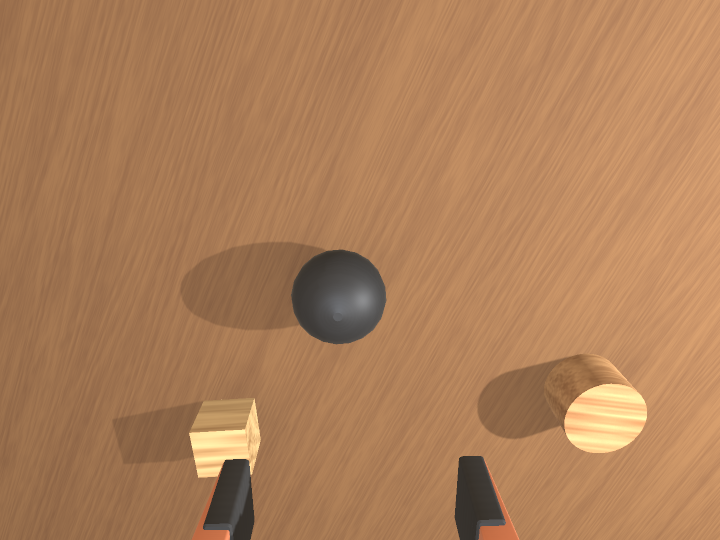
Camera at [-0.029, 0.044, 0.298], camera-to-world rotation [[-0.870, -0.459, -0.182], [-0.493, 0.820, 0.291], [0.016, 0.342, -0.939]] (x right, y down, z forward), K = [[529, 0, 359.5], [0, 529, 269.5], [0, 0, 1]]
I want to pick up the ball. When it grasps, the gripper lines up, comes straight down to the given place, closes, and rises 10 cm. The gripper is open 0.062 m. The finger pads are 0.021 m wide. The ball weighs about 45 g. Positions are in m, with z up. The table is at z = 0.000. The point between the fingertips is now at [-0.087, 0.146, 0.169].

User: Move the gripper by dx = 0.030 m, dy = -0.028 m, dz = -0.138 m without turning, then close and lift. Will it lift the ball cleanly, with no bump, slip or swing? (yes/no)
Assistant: no

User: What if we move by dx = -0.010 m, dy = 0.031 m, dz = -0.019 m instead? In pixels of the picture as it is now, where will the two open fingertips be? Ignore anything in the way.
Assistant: [248, 524] and [422, 521]

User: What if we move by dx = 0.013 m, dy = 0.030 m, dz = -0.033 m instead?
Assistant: [202, 469] and [368, 467]

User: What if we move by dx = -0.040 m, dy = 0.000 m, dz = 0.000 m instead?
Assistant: [365, 538] and [560, 535]

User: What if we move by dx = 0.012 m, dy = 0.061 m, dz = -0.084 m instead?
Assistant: [204, 441] and [333, 439]

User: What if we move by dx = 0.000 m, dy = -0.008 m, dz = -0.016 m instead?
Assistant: [271, 438] and [460, 435]

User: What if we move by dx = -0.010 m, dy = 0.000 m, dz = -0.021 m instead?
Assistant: [288, 456] and [468, 453]

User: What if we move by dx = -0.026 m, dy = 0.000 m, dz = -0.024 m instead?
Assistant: [331, 469] and [505, 466]
